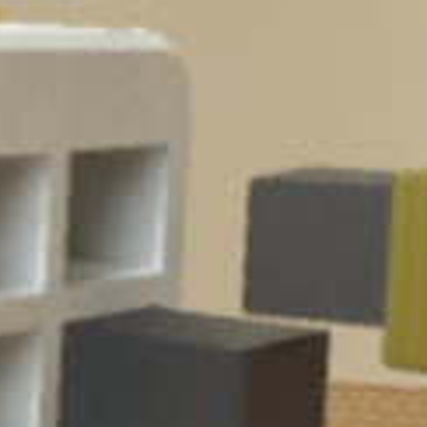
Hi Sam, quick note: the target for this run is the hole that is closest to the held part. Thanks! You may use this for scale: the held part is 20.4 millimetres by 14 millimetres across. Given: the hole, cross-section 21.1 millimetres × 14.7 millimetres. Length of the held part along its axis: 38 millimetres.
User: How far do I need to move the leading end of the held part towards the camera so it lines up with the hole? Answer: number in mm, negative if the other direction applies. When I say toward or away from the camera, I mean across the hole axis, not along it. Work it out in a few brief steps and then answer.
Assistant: Leading end at [271, 237], hole at [117, 213]
Gap along the axis ≈ 18.6 mm
Pushed straight in, it lands at [120, 221]
Its miss has a component of 3.3 px farther from the camera
Scale that way ≈ 4.63 px/mm
Offset = 3.3 / 4.63 = 0.7 mm
Final answer: 0.7
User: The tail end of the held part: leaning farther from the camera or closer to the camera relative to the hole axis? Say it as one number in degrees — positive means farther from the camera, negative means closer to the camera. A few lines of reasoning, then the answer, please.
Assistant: Leading end at [271, 237]
10 mm back along its center line: [366, 244]
If it were straight, that would be at [360, 246]
The difference has a component of 7.3 px farther from the camera
At about 4.05 px/mm, that's 7.3 / 4.05 = 1.8 mm
Its tail end leans asin(1.8 / 10) = 10° that way, so its leading end points closer to the camera
Final answer: 10
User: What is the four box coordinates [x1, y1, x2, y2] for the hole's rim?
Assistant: [63, 143, 168, 288]
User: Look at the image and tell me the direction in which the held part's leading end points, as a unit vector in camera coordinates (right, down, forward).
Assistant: [-0.89, -0.10, 0.44]
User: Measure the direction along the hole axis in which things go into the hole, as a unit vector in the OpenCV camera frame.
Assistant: [-0.79, -0.12, 0.60]
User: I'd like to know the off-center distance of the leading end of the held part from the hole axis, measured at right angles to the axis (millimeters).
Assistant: 1.0 mm
